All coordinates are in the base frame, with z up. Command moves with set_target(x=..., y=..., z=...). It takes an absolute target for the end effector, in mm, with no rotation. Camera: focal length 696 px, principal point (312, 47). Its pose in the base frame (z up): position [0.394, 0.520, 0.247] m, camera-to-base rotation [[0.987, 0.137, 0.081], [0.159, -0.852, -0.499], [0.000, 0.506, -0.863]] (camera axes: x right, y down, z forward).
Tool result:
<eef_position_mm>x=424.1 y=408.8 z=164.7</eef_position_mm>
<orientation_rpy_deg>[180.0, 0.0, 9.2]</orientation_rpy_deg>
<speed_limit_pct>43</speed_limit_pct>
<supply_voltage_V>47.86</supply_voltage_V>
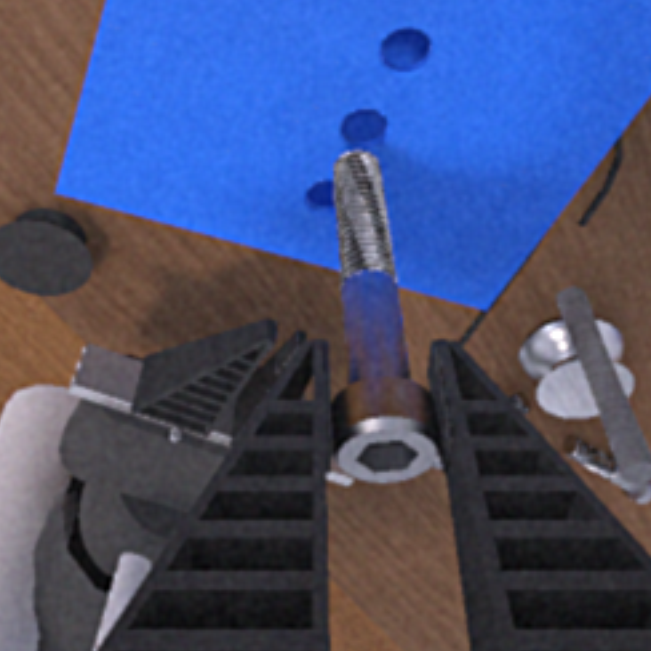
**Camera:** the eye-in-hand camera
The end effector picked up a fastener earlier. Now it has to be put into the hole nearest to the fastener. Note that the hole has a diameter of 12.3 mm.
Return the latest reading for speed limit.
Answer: 43%
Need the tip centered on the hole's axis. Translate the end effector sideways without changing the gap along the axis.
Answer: set_target(x=425.5, y=415.0, z=164.7)
